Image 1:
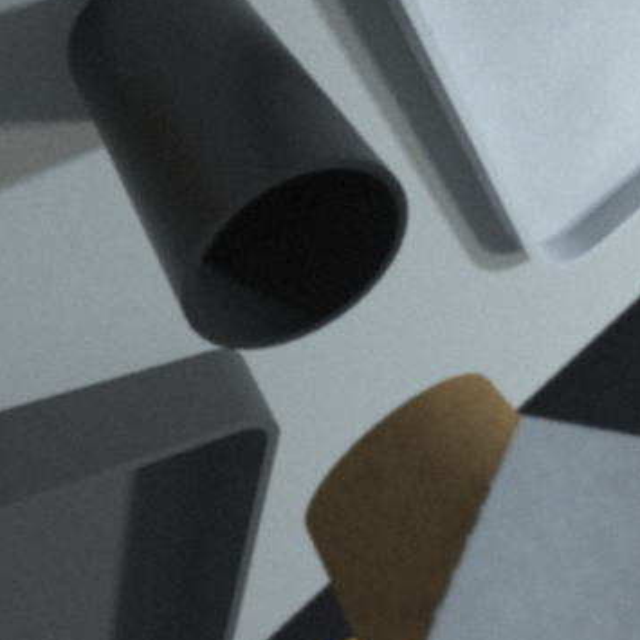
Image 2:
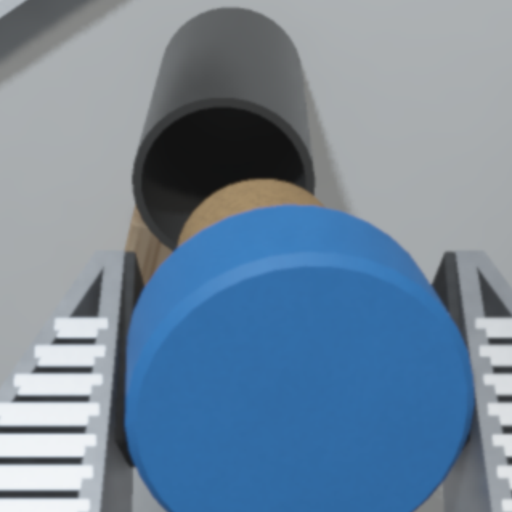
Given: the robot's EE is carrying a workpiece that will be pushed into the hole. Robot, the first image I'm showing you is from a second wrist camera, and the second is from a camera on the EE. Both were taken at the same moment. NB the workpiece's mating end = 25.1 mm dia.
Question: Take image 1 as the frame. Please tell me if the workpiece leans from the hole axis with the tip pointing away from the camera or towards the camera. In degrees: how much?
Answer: 7 deg towards
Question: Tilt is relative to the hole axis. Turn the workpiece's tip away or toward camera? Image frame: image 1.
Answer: away
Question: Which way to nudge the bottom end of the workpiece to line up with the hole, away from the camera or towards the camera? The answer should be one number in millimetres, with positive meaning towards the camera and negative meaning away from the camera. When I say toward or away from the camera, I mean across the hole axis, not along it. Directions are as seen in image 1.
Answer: 5
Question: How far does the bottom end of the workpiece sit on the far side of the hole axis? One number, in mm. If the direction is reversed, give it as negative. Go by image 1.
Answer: 5
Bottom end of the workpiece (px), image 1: x=404, y=454
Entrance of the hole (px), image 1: x=304, y=256
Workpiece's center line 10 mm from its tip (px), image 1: x=459, y=538
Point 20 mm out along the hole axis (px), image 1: x=382, y=377
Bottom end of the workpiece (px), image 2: x=260, y=259
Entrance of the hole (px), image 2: x=223, y=185
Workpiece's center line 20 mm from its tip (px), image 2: x=278, y=325
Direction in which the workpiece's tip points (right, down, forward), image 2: [-0.11, -0.38, 0.92]
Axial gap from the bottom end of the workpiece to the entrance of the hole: 26 mm
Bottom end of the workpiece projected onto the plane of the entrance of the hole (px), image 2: x=259, y=182
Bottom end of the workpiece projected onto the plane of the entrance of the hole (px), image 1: x=302, y=290
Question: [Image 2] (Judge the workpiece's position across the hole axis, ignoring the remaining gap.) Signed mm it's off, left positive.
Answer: -6 mm
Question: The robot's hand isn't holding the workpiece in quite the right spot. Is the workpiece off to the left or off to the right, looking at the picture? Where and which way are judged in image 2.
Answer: It's off to the right.
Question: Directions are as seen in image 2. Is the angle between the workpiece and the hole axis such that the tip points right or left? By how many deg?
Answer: 6 deg left
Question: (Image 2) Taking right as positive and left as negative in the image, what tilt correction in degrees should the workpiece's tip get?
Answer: 6°
